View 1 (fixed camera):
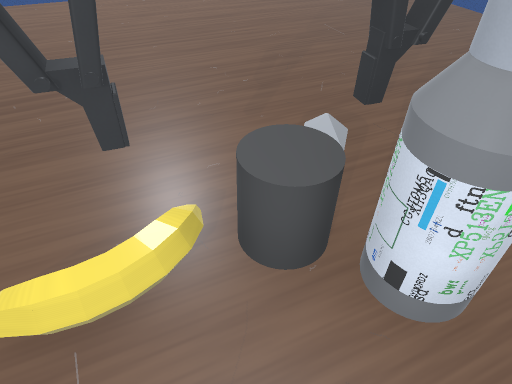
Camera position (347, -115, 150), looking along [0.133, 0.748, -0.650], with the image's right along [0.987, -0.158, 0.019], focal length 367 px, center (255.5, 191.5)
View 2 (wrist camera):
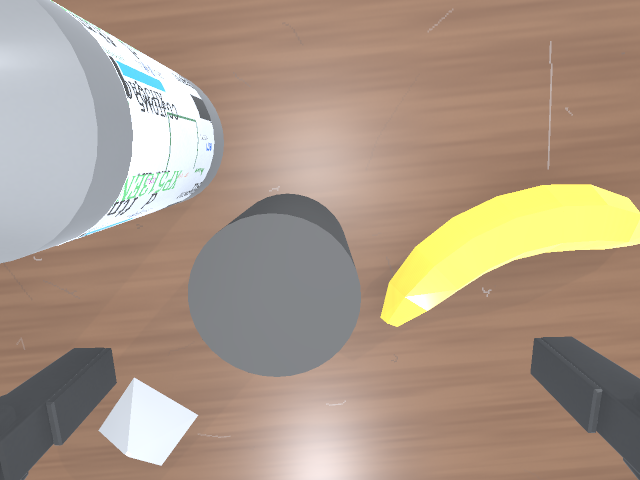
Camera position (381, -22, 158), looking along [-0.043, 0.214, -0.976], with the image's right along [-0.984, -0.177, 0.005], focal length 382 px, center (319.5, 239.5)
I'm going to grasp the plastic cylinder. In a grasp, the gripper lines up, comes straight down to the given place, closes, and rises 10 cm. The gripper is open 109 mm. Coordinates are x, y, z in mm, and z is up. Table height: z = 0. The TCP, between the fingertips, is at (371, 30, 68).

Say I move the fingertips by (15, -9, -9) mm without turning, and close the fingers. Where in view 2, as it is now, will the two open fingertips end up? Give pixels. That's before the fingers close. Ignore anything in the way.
(81, 309) and (472, 300)

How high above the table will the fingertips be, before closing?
58 mm

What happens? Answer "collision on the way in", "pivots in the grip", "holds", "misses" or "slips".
misses
